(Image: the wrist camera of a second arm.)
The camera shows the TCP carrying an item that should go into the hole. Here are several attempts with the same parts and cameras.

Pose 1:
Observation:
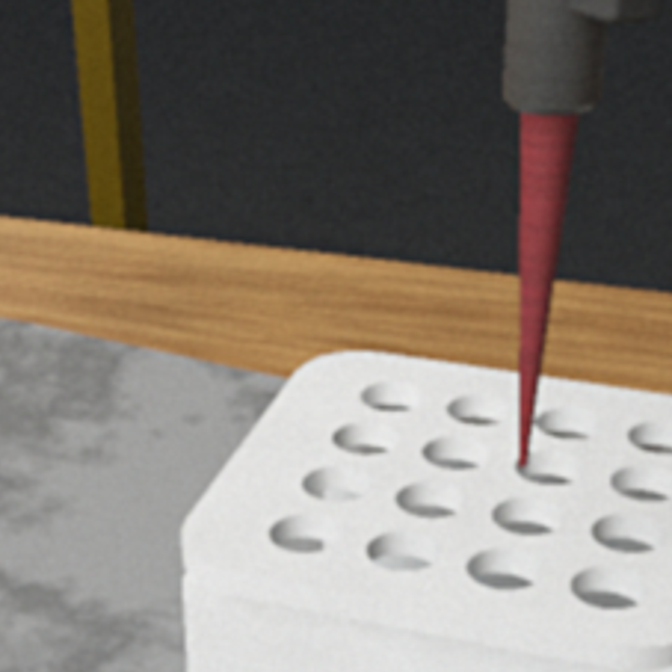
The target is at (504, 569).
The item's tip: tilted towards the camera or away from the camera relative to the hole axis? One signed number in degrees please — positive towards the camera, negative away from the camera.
2.9
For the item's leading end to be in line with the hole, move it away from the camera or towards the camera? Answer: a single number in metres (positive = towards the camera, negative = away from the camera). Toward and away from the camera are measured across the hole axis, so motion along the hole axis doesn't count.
-0.0058
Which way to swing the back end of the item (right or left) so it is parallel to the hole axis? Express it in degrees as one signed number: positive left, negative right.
-0.8
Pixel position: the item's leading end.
(522, 464)

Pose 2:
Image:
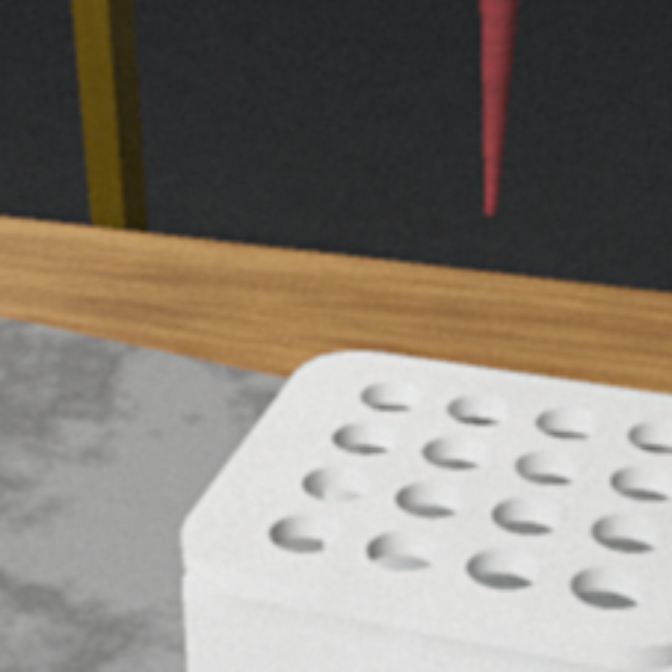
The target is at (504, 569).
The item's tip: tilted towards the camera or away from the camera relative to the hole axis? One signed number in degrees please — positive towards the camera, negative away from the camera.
-1.4
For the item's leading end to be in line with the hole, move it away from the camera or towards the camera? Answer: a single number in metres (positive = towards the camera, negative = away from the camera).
0.0003
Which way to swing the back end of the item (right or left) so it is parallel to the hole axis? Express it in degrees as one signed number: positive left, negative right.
-1.6
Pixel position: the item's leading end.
(491, 212)

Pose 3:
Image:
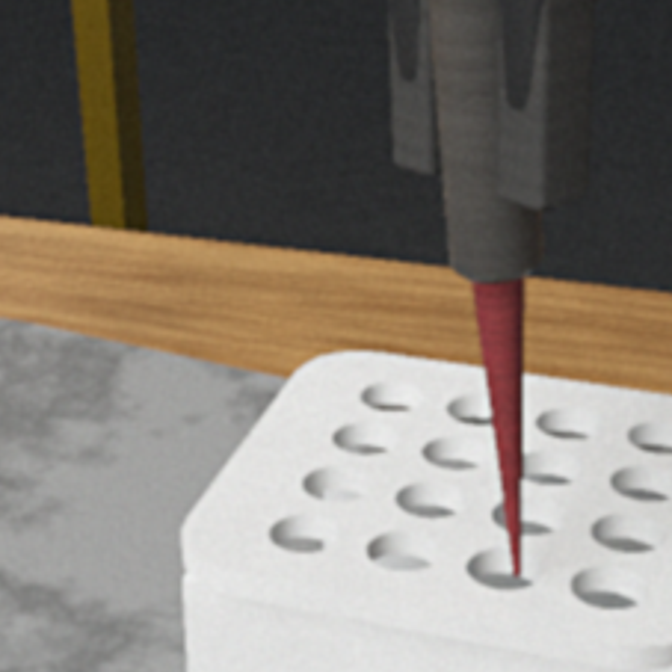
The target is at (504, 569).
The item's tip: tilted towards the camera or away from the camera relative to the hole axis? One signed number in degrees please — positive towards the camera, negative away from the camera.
-2.8
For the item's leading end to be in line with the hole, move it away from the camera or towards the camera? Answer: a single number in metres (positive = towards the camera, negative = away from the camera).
-0.0042
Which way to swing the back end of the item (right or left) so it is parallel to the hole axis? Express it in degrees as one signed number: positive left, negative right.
-7.5
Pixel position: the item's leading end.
(517, 573)

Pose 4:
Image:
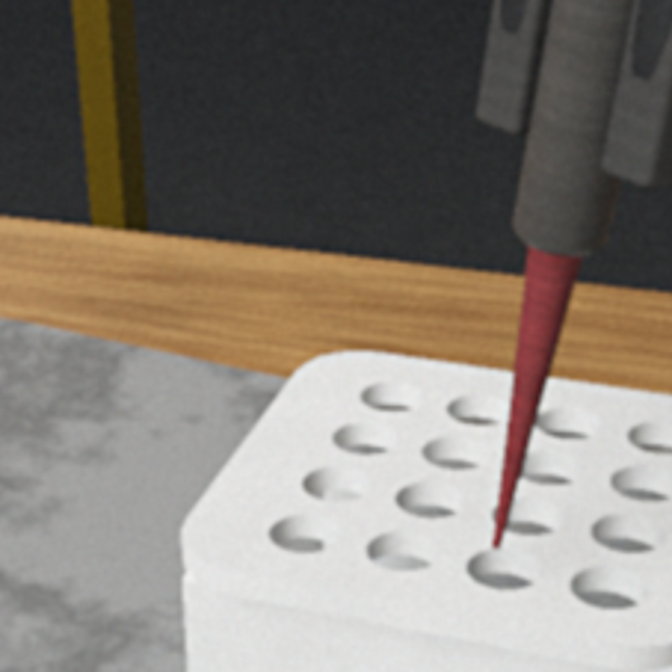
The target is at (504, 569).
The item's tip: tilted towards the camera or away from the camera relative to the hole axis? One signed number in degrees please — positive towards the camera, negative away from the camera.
-4.4
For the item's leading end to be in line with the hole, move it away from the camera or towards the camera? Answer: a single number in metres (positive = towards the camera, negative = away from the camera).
-0.0054
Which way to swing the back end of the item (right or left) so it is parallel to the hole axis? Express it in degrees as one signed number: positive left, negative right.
5.3
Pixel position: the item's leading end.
(496, 546)

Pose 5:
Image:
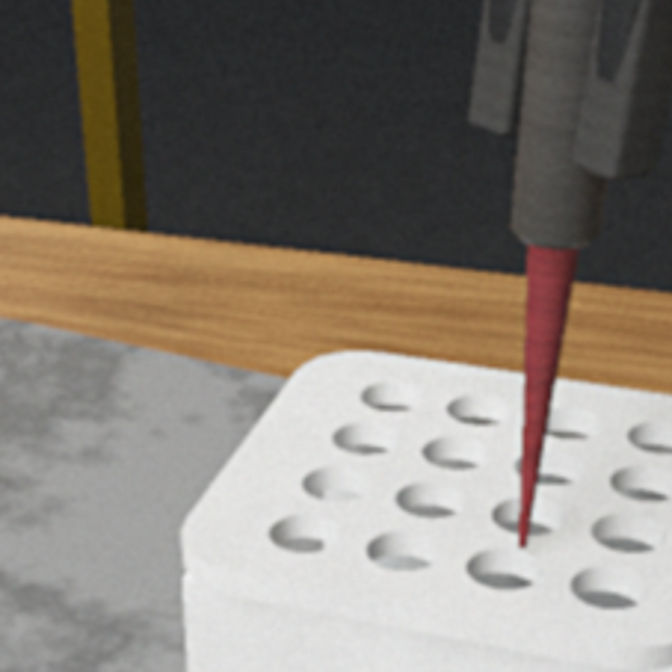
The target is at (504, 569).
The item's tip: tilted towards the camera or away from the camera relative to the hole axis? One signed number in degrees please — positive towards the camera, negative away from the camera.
1.0
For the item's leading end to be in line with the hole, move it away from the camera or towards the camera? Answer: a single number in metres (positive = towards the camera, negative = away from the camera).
0.0060
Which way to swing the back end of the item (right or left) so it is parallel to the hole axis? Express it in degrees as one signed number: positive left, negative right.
0.4
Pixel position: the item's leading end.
(522, 546)
